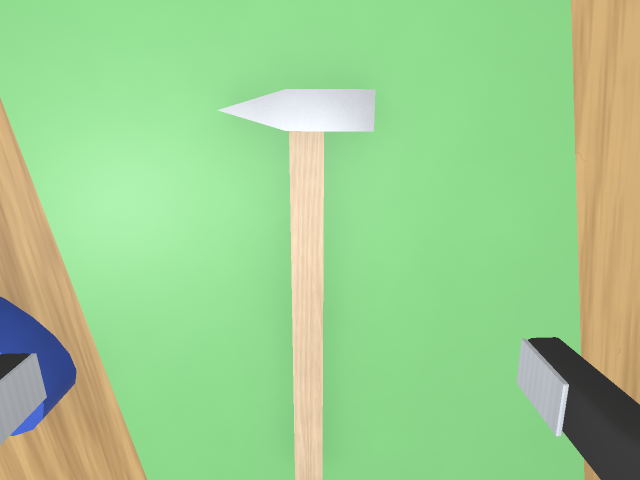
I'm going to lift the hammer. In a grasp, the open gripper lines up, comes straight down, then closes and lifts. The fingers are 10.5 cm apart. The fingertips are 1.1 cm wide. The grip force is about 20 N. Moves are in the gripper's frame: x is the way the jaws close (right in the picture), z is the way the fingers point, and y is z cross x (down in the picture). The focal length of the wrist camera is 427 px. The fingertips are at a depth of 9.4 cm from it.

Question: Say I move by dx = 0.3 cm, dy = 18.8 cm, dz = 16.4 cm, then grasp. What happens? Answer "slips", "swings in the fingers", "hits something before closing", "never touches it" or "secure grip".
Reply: swings in the fingers

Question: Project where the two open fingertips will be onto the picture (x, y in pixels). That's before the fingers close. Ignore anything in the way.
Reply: [245, 471] and [393, 466]

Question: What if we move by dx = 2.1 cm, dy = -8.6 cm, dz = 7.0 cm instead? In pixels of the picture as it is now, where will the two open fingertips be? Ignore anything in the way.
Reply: [184, 14] and [510, 3]

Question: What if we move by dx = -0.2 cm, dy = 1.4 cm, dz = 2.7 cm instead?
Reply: [102, 361] and [463, 350]

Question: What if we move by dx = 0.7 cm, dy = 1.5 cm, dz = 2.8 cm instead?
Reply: [137, 361] and [495, 350]

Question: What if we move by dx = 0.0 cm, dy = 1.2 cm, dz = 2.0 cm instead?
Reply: [97, 370] and [480, 359]
